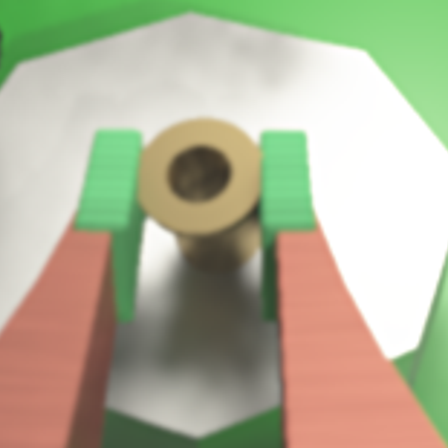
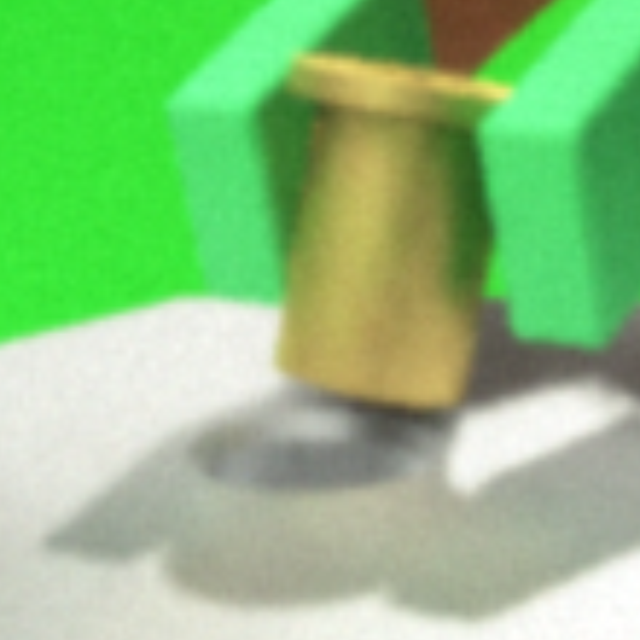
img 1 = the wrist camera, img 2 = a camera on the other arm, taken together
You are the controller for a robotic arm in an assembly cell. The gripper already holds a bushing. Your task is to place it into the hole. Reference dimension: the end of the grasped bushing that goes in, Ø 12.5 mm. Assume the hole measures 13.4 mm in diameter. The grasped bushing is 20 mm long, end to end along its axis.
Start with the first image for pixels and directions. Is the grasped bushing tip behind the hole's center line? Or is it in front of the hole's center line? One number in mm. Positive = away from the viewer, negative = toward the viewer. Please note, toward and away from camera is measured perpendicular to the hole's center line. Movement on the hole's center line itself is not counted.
-7.7

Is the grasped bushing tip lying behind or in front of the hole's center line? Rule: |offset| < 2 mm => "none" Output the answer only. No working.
In front

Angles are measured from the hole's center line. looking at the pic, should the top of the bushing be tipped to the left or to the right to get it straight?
right

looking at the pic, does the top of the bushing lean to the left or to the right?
left

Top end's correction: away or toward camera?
away

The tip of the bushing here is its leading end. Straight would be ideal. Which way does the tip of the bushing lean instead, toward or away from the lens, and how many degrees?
Away from the lens, 13°
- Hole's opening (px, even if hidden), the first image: (217,201)
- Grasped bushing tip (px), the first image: (219,233)
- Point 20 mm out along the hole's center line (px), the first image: (214,110)
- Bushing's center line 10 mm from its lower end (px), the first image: (209,204)
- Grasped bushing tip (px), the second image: (367,382)
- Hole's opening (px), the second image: (314,450)
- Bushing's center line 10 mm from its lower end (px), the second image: (396,228)
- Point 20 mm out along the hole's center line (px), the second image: (304,134)
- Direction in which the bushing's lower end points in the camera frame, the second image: [-0.16, 0.96, 0.22]
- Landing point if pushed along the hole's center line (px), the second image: (368,415)
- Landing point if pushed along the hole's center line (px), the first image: (220,242)

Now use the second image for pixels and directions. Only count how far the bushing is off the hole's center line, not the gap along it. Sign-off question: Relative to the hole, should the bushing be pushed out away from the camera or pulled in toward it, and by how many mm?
In toward the camera, 6.9 mm
